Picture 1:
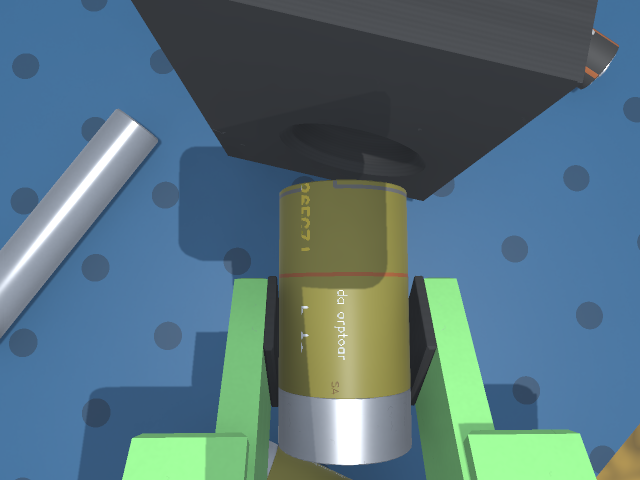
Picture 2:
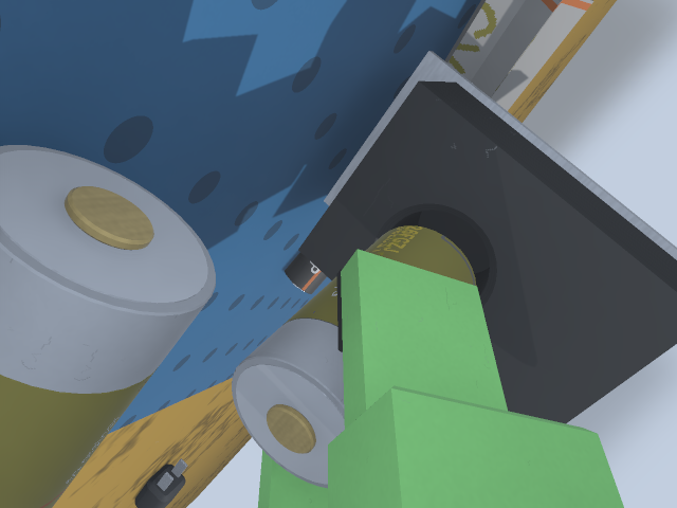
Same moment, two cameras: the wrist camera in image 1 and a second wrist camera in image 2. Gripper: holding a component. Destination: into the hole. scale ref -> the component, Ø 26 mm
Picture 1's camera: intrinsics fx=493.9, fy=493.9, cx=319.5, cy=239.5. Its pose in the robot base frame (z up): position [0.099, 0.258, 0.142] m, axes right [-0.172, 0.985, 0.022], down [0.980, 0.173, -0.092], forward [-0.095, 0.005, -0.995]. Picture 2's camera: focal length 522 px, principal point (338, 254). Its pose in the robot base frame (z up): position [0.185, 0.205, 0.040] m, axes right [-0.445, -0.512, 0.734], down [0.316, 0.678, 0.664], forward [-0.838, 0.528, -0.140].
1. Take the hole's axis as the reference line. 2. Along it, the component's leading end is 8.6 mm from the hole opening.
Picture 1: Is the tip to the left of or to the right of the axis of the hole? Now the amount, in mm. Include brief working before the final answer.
Tip at (342, 192), hole at (351, 152)
Gap along the axis ≈ 8.6 mm
Pushed straight in, it lands at (351, 153)
Its miss has a component of 0.0 px right
Scale that way ≈ 4.81 px/mm
Offset = 0.0 / 4.81 = 0.0 mm
Answer: 0.0 mm
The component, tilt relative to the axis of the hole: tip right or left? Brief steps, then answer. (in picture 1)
Tip at (342, 192)
50 mm back along its center line: (344, 443)
If it were straight, that would be at (286, 436)
The difference has a component of 58.3 px right
At about 5.1 px/mm, that's 58.3 / 5.1 = 11.4 mm
Its back end leans asin(11.4 / 50) = 13° that way, so its tip points left
Answer: left
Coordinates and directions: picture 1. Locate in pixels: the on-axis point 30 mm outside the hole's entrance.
(319, 294)
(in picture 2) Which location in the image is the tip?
(421, 277)
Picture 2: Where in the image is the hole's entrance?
(431, 266)
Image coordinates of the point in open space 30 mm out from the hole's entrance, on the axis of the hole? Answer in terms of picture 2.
(390, 312)
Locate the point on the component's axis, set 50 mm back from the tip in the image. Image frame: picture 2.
(293, 426)
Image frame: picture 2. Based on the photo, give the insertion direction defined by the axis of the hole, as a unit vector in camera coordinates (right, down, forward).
[0.42, -0.28, 0.87]
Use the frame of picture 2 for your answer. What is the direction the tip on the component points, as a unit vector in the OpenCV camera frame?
[0.52, -0.44, 0.73]
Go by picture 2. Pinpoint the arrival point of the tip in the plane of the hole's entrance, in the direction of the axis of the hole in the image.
(431, 266)
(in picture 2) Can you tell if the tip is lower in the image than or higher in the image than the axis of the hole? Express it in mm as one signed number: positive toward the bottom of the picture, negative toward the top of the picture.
0.0
